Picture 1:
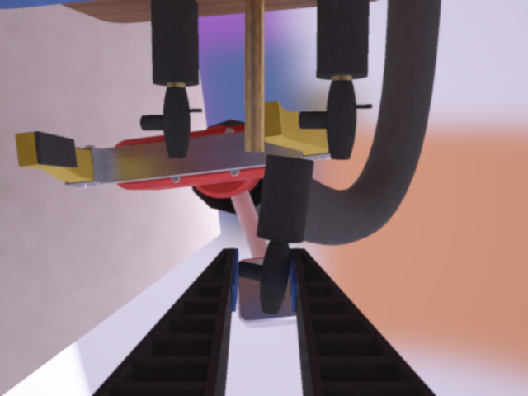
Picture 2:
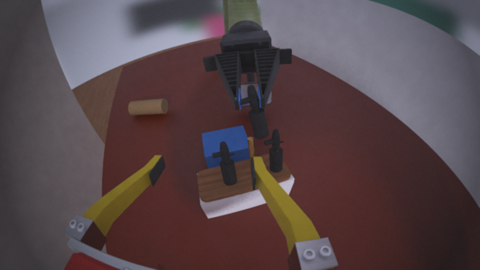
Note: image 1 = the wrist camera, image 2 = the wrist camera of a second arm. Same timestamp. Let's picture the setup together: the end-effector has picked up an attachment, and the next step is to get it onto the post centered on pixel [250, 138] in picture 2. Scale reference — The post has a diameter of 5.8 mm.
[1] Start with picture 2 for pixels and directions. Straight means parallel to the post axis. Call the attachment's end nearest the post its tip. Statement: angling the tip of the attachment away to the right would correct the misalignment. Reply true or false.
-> false
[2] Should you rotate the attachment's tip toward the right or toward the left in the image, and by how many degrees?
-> Toward the left, 7°
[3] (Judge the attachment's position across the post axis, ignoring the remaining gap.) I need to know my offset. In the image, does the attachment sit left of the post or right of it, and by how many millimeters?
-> Right of it, 11 mm
